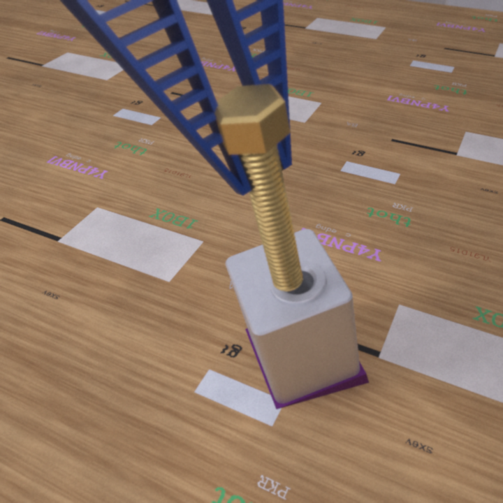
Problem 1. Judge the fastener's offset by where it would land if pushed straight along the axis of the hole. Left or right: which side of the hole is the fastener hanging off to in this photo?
left
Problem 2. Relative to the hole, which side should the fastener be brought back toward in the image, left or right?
Right
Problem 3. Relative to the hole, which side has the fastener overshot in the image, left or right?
Left
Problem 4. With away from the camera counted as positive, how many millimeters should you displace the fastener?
2.2 mm
